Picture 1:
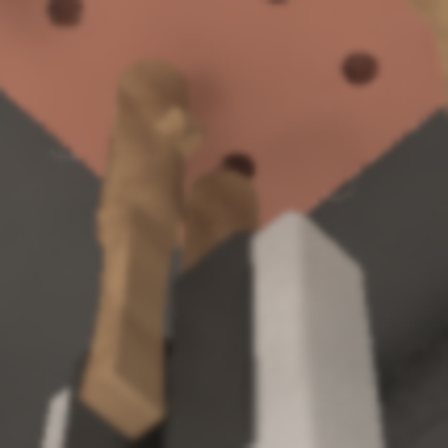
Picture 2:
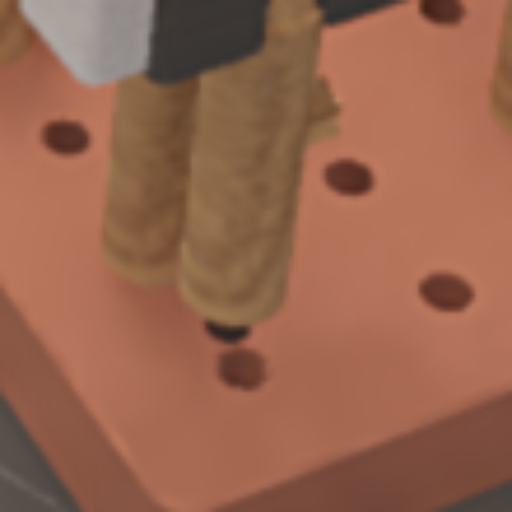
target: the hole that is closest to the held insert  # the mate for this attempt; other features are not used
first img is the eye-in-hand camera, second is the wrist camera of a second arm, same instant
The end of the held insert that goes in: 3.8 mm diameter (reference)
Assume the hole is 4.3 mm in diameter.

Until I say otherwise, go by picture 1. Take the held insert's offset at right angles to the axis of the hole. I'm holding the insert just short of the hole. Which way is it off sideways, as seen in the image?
Left.
